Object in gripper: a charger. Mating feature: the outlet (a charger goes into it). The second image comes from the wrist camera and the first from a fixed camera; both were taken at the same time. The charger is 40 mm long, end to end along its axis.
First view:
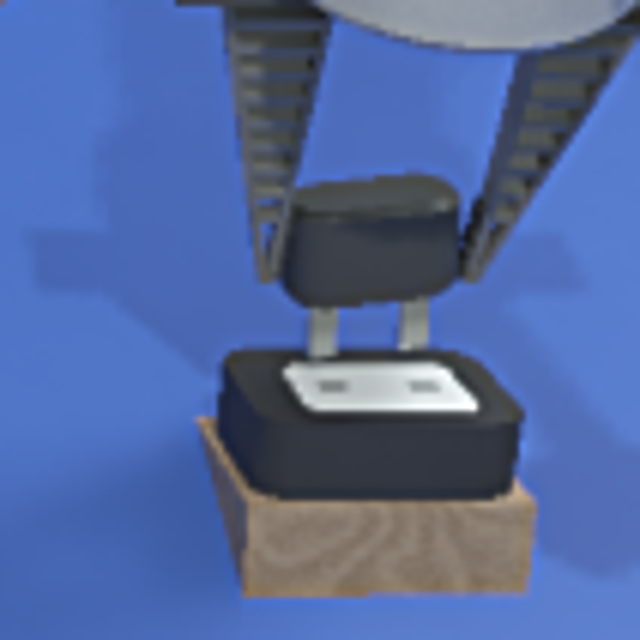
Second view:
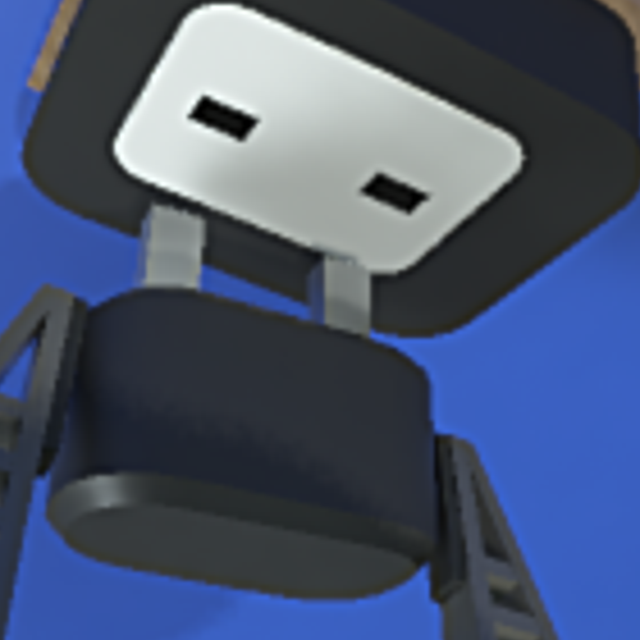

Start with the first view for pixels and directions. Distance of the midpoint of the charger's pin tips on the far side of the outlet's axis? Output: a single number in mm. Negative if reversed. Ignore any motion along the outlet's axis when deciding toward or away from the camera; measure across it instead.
12
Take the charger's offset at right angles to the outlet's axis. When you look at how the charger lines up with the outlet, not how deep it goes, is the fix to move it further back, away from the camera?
No
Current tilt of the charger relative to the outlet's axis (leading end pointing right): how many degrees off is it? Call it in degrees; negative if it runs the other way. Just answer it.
5
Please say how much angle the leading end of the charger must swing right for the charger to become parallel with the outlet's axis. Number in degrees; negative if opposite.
-5
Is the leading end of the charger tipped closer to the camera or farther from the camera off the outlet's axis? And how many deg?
5 deg farther
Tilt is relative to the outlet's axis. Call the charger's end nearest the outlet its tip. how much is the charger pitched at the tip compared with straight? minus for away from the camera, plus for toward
-5°
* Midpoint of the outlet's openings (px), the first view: (379, 387)
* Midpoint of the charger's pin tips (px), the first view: (366, 350)
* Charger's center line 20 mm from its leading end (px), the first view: (368, 271)
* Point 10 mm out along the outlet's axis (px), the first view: (384, 346)
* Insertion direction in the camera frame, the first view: [-0.02, 0.89, 0.46]
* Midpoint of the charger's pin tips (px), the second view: (258, 243)
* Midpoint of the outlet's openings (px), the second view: (311, 156)
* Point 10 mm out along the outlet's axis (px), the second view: (298, 226)
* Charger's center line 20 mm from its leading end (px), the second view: (251, 390)
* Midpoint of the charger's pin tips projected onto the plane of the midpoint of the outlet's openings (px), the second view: (265, 213)
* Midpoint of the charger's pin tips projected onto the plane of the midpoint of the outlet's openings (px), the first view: (363, 368)
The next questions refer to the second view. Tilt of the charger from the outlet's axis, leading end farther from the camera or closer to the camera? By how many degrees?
1 deg farther
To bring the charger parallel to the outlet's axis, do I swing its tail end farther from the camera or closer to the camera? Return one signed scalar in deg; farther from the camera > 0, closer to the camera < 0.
1
